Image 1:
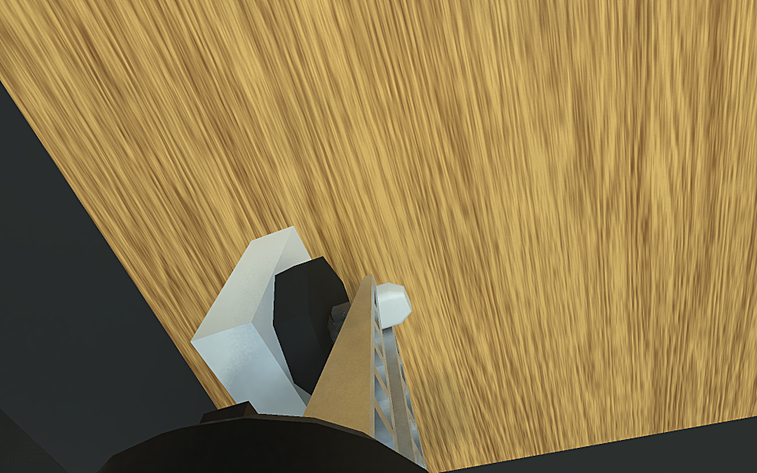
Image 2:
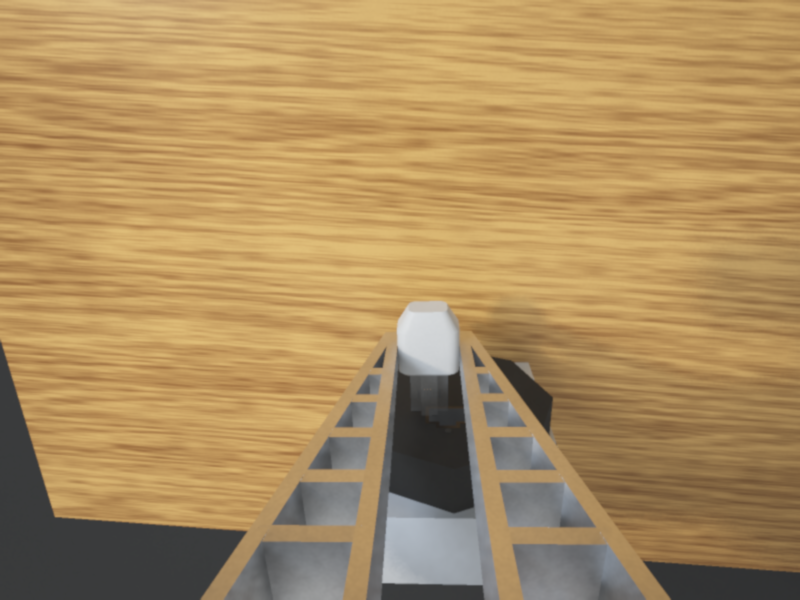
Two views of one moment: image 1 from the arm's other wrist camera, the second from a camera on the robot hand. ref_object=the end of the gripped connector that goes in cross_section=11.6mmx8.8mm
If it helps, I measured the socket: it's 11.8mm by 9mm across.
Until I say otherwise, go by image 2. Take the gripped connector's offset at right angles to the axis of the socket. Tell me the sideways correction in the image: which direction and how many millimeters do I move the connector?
Right, 5.8 mm

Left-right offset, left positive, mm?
5.8 mm

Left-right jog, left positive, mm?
-5.8 mm
